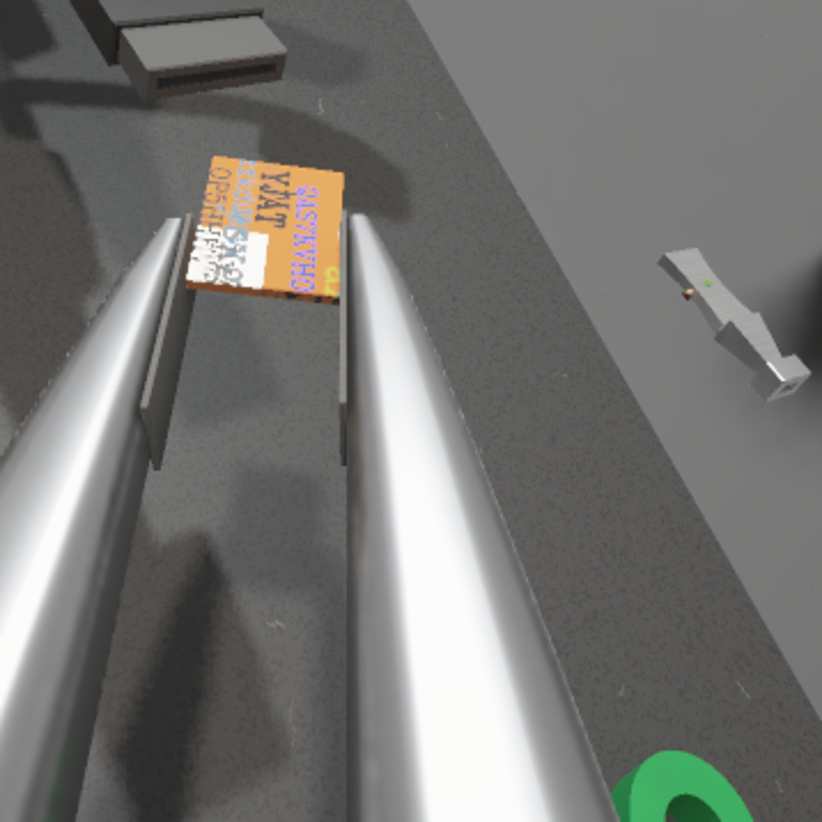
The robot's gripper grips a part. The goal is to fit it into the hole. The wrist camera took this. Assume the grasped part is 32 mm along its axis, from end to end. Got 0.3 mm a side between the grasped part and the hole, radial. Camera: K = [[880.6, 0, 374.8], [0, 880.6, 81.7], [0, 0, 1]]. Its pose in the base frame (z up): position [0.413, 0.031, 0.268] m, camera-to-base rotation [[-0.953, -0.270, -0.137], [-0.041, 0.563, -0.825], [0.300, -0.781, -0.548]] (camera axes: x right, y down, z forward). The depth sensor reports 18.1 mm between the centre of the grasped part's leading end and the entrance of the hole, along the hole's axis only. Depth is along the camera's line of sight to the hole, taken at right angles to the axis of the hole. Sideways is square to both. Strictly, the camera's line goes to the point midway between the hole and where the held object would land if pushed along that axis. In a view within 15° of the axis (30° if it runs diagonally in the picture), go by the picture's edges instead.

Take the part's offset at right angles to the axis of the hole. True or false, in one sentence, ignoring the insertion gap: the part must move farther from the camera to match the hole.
False, it must not move farther from the camera.

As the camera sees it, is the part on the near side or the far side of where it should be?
the far side

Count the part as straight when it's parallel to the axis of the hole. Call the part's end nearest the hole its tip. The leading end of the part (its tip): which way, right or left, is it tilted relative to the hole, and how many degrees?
Right, 24°

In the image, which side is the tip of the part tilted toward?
Right

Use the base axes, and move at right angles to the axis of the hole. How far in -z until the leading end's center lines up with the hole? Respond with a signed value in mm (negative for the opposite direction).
-9.1

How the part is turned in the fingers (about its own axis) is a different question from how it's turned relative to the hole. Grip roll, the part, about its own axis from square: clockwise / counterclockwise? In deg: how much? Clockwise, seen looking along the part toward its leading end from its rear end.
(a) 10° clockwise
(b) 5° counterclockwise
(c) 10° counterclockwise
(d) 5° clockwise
a

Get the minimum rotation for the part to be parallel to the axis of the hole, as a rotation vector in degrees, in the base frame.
[0, -2, 32]

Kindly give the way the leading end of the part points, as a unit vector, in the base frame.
[0.05, -1.00, -0.07]

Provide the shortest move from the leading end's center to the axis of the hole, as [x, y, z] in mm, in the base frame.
[4.9, 2.7, 9.1]

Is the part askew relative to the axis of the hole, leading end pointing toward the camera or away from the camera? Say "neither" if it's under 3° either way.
Away

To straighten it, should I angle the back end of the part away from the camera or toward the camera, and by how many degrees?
Away from the camera, 22 degrees
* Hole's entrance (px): (219,76)
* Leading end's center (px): (278,168)
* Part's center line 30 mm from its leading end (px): (265,283)
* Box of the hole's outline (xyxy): [156, 62, 277, 90]
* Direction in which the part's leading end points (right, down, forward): [-0.03, -0.52, 0.85]
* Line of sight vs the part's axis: 37°
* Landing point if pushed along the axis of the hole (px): (236,111)
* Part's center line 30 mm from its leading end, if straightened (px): (361,282)
